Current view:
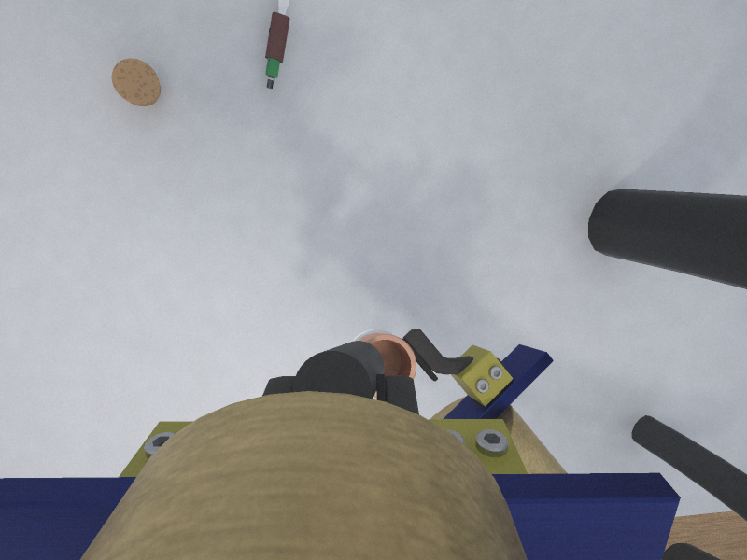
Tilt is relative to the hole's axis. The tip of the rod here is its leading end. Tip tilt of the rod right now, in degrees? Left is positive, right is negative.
-10°

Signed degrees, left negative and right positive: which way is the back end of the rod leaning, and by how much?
-10°

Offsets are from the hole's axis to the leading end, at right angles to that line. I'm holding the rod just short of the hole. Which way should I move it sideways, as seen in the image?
Right.

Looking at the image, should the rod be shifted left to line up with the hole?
No
